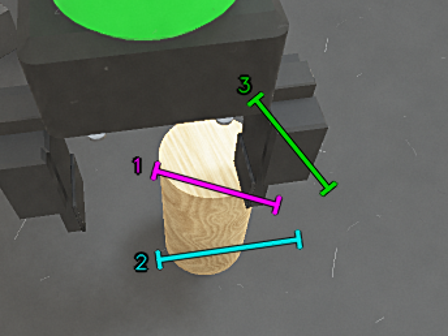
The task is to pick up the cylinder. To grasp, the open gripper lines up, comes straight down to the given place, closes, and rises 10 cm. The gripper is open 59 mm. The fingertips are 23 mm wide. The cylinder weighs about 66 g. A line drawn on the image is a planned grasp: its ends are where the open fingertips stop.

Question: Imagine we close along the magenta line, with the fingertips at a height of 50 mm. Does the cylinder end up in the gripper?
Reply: Yes
